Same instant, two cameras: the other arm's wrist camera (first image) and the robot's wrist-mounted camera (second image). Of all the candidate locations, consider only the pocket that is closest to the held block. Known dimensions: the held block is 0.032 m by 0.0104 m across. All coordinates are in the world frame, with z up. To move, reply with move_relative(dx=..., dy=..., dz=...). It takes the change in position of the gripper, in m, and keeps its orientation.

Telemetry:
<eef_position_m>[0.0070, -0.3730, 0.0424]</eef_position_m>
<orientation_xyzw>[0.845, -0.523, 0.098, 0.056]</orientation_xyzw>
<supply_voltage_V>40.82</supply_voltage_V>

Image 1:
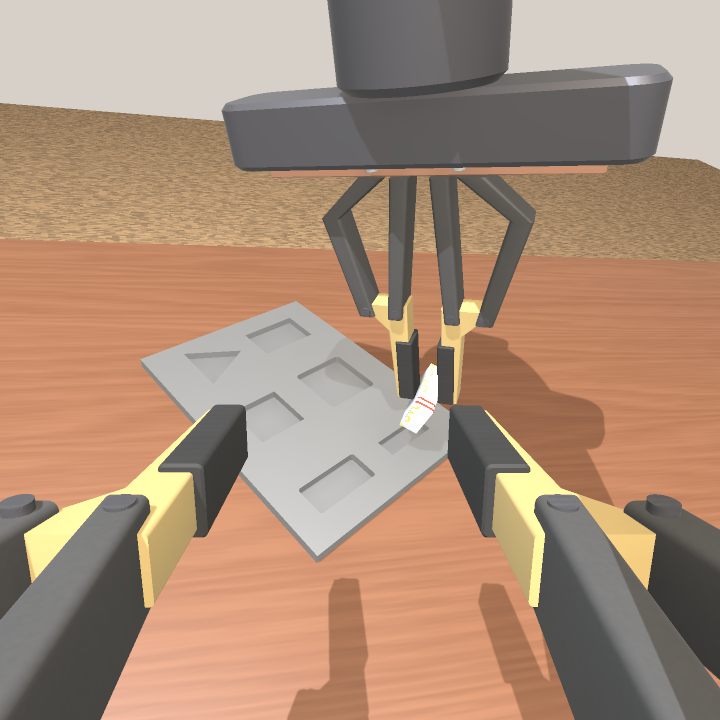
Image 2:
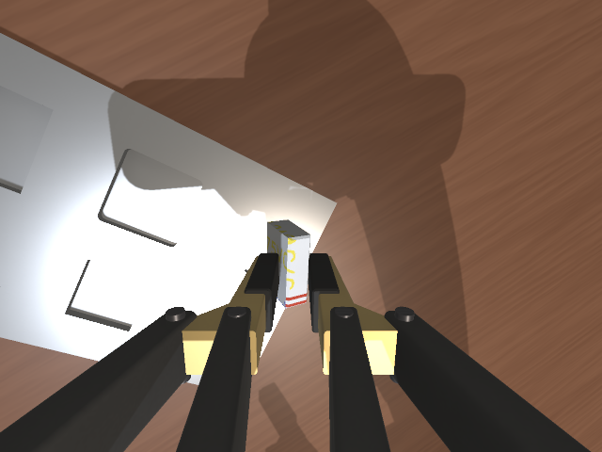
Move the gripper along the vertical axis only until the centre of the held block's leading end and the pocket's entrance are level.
move_relative(dx=0.0000, dy=0.0000, dz=-0.0195)
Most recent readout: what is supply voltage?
40.82 V
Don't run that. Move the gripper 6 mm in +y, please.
move_relative(dx=0.0000, dy=0.0060, dz=0.0000)
